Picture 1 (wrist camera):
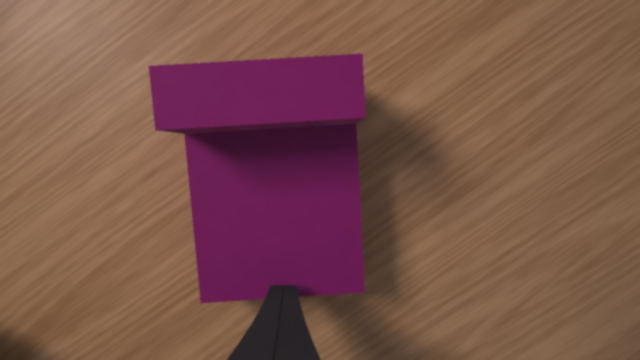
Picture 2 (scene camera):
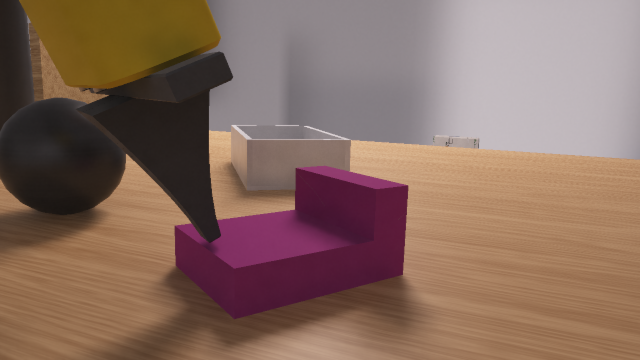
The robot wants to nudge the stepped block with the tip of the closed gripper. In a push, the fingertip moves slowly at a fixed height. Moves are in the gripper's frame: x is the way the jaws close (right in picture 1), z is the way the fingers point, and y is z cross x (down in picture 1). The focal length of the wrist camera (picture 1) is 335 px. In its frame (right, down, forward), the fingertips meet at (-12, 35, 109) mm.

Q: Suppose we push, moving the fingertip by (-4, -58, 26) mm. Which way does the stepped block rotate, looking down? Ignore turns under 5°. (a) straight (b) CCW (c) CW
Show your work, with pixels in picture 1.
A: The push goes from (284, 289) to (267, 89).
In picture 1, it goes mostly up.
The center of mass is at (275, 171).
The push's line passes through the center of mass.
Pushing up, through the center of mass, slides it with almost no turn.
Answer: a

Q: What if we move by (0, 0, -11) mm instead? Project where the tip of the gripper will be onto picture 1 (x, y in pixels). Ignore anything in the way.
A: (281, 318)

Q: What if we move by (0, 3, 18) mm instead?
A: (288, 256)
